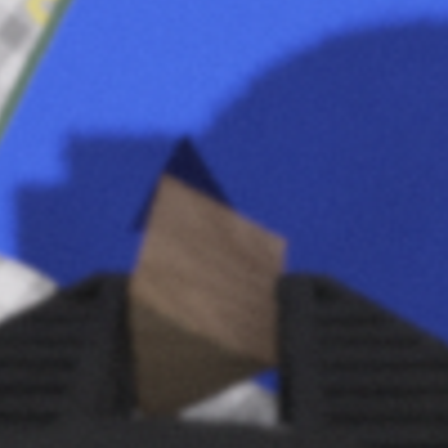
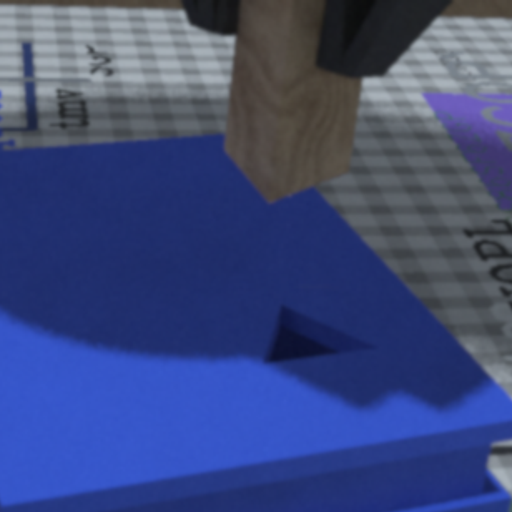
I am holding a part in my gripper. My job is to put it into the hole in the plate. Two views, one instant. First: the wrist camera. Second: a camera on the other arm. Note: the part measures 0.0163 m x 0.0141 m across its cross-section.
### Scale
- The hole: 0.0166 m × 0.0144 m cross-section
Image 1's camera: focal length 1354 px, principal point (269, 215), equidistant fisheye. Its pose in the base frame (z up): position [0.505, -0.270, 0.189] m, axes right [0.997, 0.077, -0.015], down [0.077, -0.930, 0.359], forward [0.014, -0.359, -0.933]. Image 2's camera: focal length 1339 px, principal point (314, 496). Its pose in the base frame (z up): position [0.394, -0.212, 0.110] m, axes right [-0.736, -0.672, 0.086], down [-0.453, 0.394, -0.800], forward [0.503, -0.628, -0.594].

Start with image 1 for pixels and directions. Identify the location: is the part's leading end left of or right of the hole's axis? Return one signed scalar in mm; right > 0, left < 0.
3.2
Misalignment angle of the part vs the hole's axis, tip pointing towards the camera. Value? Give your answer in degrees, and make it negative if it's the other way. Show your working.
If it were straight, the part would be seen about 22° from end-on
It's seen about 25° from end-on
Its tail end leans 25 - 22 = 3° farther from the camera, so its tip points closer to the camera
Answer: 3
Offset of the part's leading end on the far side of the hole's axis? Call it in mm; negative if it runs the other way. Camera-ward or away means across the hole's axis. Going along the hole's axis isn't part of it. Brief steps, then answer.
Image 1: tip at (205, 238), hole at (186, 198)
Image 2: tip at (280, 177), hole at (307, 338)
Let g be the gap along the axis, d the offset away from image 1's camera, and s the offset to the right in image 1
s ≈ 3.2 mm
In image 1 it looks 4.1 mm out along the axis: 0.35 g + 0.93 d - 0.02 s = 4.1
In image 2 it looks 19.6 mm out along the axis: 0.87 g + 0.34 d + 0.36 s = 19.6
Solving: g = 22.8 mm, d = -4.1 mm
Answer: -4.1
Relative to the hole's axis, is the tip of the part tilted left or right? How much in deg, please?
1° right
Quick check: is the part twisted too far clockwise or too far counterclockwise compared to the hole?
counterclockwise
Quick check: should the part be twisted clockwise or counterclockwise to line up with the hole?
clockwise
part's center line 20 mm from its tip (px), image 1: (190, 317)
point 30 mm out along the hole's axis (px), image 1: (168, 290)
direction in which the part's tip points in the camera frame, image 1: [0.04, -0.40, 0.92]
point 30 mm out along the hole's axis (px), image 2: (327, 125)
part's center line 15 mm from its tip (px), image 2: (295, 57)
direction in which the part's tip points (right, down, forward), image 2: [-0.13, 0.81, 0.57]
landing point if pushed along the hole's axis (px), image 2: (268, 336)
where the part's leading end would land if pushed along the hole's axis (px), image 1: (216, 173)
